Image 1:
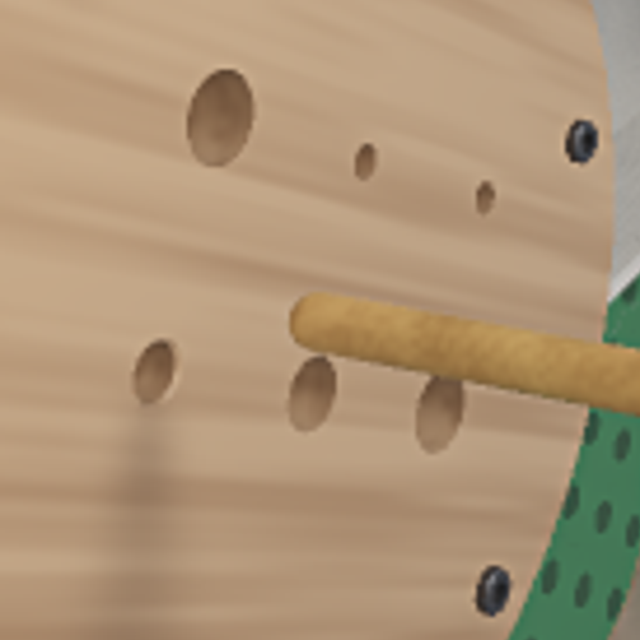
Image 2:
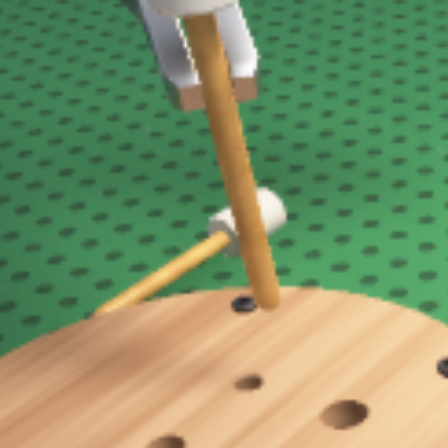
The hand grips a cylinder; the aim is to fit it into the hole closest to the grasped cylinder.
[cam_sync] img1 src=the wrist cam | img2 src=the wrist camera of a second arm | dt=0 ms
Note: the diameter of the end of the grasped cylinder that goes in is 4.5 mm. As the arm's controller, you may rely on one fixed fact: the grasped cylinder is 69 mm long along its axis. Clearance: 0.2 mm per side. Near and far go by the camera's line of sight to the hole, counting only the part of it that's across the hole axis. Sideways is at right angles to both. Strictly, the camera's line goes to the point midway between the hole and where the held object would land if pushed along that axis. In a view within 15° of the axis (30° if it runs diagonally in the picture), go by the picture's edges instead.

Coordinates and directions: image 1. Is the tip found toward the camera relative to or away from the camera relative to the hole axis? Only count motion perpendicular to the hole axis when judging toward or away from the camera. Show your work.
Image 1: tip at x=295, y=317, hole at x=157, y=373
Image 2: tip at x=269, y=309, hole at x=248, y=382
Let g be the gap along the axis, d the offset away from image 1's camera, and s the offset downward in image 1
s ≈ -6.3 mm
In image 1 it looks 9.0 mm out along the axis: 0.76 g + 0.65 d + 0.02 s = 9.0
In image 2 it looks 11.0 mm out along the axis: 0.84 g - 0.35 d + 0.41 s = 11.0
Solving: g = 14.8 mm, d = -3.3 mm
So: toward
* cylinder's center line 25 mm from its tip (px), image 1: x=568, y=369
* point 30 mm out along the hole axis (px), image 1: x=460, y=438
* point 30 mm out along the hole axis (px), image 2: x=205, y=225
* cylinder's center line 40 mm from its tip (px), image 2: x=210, y=66
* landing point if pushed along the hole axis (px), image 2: x=287, y=382
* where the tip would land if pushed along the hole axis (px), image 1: x=152, y=290

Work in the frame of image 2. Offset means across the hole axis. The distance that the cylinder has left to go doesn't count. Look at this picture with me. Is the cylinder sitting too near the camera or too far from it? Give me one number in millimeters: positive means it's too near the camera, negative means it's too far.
+2.6 mm

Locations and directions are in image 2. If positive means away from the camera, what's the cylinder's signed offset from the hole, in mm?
-2.6 mm
